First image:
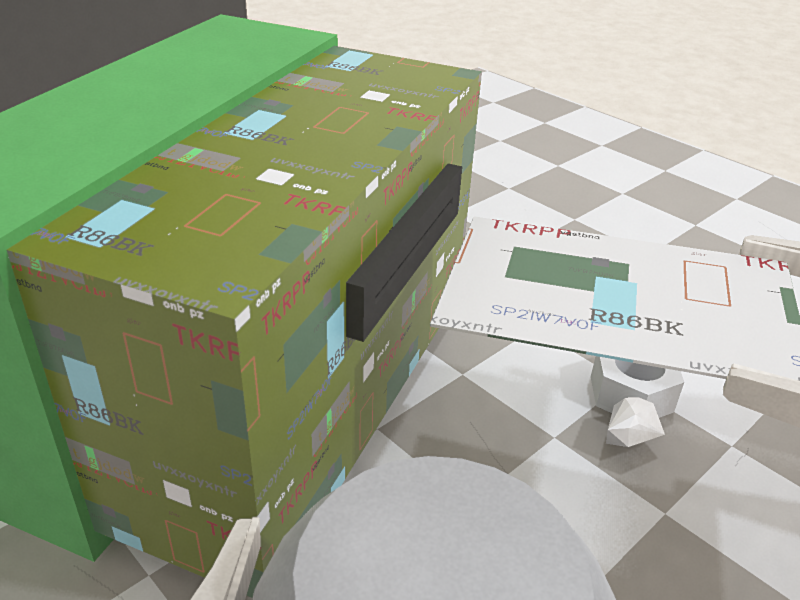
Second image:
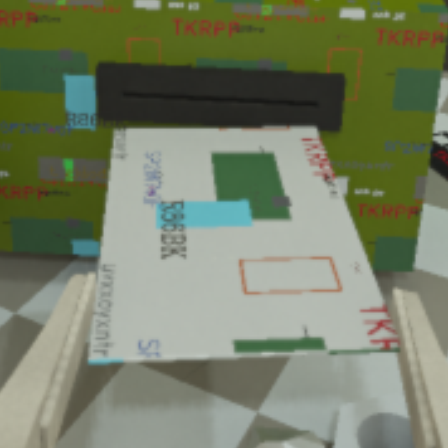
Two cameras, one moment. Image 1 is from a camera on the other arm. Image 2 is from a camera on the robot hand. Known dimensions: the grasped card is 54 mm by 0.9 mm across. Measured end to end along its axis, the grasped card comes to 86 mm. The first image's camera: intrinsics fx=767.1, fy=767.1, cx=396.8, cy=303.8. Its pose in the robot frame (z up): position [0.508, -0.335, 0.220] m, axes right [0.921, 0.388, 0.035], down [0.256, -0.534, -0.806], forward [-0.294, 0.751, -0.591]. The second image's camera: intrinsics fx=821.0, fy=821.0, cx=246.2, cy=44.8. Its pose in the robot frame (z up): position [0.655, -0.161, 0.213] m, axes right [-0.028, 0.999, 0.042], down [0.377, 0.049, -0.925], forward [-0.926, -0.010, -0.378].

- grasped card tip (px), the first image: [453, 265]
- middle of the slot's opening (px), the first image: [418, 245]
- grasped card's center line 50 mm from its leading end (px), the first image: [647, 296]
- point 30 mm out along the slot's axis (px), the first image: [526, 272]
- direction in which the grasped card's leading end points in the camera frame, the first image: [-0.96, -0.17, 0.21]
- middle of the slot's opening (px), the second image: [219, 100]
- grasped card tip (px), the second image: [216, 129]
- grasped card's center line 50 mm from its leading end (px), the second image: [231, 236]
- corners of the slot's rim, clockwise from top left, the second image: [126, 93], [313, 103], [313, 107], [126, 97]
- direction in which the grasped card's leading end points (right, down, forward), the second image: [-0.10, -0.36, 0.93]
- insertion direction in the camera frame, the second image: [0.03, -0.38, 0.93]
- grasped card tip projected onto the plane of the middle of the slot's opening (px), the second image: [218, 111]
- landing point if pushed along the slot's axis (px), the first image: [417, 256]

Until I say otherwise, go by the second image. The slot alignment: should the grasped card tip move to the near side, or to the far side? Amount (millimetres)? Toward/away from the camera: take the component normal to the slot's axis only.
near side, 3.5 mm

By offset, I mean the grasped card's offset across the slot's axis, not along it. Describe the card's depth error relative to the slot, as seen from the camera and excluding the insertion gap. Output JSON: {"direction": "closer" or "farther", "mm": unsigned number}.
{"direction": "farther", "mm": 3.5}

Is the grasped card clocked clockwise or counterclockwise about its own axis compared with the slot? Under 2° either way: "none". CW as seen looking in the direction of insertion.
none

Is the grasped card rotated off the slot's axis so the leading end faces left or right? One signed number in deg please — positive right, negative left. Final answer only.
-7.0

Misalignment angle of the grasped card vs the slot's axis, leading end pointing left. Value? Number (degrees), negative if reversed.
7.0

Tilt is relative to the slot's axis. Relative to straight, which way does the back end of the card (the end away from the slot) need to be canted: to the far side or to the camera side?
Far side

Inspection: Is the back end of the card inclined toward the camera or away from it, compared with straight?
The back end is inclined 2.1° toward the camera.

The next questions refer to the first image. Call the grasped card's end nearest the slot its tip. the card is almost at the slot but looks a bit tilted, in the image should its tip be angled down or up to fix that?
its tip should be angled up.

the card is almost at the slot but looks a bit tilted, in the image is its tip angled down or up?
its tip is angled down.
